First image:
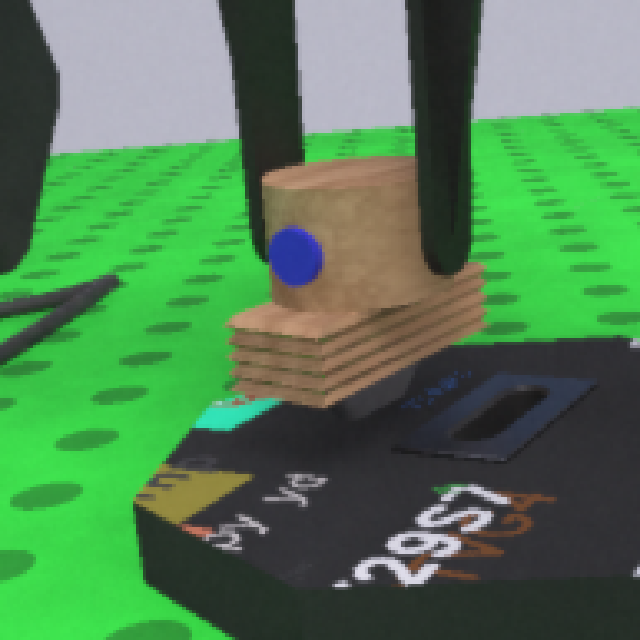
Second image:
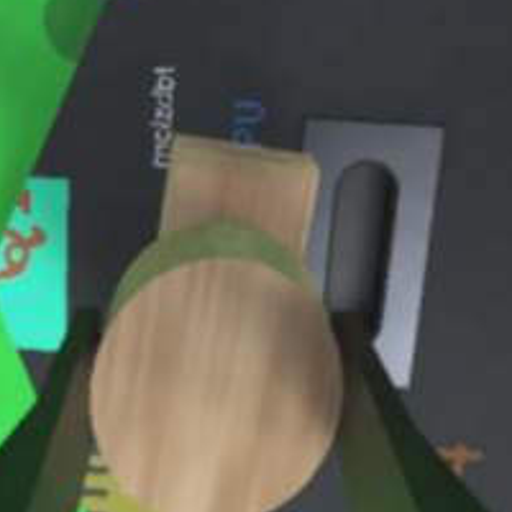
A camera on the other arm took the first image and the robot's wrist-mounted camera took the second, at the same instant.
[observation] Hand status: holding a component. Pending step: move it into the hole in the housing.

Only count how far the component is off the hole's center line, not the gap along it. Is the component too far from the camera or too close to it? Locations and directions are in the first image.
Too far from the camera, by 5 mm.
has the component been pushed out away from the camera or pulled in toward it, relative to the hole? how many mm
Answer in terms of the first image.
pushed out away from the camera, 5 mm
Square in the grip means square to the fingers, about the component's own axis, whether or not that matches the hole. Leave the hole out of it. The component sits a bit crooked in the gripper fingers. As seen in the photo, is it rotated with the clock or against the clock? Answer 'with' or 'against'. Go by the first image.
with
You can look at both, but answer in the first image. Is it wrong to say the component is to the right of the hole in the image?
Yes
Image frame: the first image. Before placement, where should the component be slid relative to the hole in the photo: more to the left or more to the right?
It should be slid more to the right.
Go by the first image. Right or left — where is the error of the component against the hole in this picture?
Left
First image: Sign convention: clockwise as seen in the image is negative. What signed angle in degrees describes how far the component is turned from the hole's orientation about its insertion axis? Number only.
-6
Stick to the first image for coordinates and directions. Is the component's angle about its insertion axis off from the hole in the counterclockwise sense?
No.
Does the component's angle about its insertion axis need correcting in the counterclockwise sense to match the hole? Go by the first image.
Yes.
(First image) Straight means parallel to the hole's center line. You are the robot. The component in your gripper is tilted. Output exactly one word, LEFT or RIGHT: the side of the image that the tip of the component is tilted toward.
LEFT
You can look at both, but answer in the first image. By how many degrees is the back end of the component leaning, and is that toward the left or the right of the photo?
2°, toward the right.
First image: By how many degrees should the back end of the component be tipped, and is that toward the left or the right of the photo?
2°, toward the left.
